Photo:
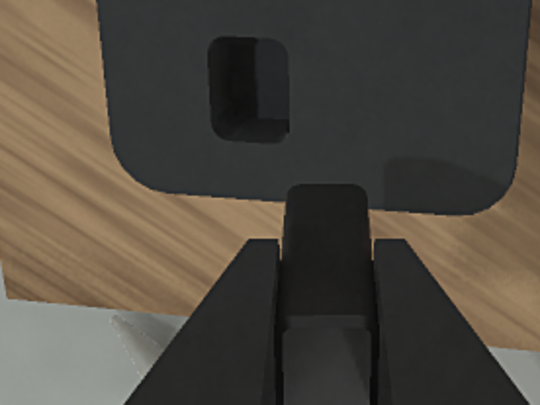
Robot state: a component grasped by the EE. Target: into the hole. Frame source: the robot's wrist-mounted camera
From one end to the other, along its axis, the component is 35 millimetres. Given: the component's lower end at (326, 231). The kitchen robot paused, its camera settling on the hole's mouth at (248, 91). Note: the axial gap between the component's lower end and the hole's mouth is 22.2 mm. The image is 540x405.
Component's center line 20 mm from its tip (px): (326, 308)
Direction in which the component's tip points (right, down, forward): [-0.01, -0.46, 0.89]
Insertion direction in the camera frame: [0.19, -0.45, 0.88]
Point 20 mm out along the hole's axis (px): (208, 136)
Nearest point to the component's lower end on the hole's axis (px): (203, 141)
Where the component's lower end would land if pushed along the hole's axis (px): (355, 170)
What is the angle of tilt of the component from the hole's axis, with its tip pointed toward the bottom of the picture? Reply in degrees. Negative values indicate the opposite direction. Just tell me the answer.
0
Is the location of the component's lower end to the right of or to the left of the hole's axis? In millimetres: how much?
Right, 16.0 mm
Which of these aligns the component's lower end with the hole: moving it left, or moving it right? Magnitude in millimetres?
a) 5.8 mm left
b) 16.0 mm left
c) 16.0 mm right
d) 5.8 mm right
b
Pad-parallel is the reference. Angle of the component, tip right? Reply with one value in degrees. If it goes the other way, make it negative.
0
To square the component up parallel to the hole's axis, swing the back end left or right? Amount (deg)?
Left, 11°
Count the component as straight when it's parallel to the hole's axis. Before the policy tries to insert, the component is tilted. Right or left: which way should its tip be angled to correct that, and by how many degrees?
Right, 11 degrees
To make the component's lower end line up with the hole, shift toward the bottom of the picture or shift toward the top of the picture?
Up
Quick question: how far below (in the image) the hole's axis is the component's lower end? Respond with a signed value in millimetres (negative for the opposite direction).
+11.3
